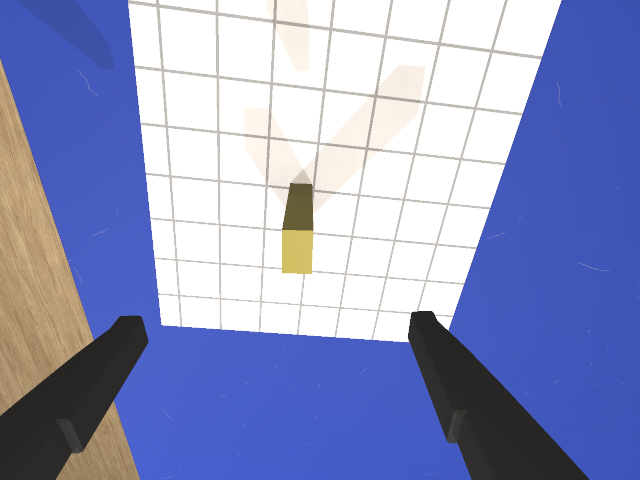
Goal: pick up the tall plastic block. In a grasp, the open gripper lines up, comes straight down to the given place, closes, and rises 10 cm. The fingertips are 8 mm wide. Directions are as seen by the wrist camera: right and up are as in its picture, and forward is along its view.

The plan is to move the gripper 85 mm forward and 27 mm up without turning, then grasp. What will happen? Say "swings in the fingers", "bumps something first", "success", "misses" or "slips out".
success

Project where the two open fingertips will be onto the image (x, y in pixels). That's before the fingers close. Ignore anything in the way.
[224, 240] and [369, 238]

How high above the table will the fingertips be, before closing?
31 mm
